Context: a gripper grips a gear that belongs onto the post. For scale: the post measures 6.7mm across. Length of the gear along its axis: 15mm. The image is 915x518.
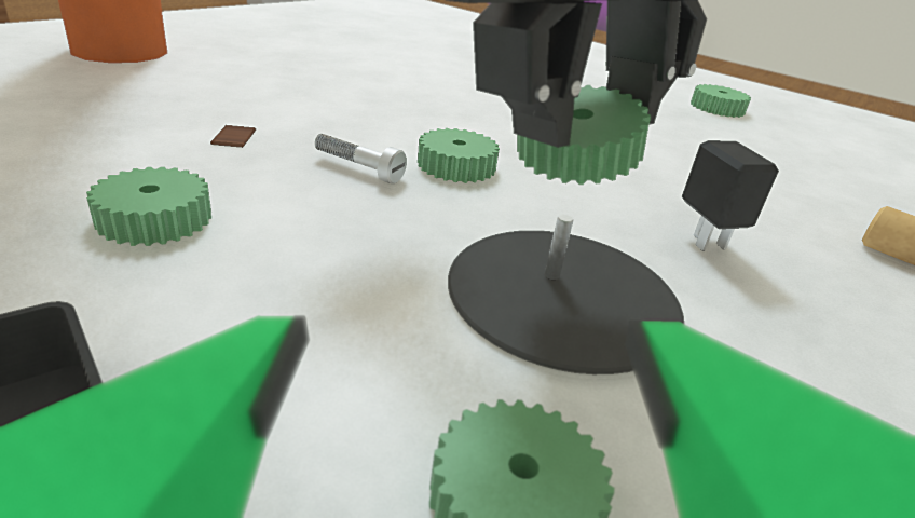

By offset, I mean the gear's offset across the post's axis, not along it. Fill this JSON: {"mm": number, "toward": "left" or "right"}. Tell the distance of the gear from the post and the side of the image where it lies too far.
{"mm": 0.9, "toward": "left"}
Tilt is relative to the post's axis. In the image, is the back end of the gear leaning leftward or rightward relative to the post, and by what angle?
Leftward, 8°
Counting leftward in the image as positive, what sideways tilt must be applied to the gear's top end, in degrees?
-8°
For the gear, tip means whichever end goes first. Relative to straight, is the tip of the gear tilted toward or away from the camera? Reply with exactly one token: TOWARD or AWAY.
AWAY
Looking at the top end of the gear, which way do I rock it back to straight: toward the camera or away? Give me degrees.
Away from the camera, 12°
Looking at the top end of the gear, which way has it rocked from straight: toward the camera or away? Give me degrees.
Toward the camera, 12°
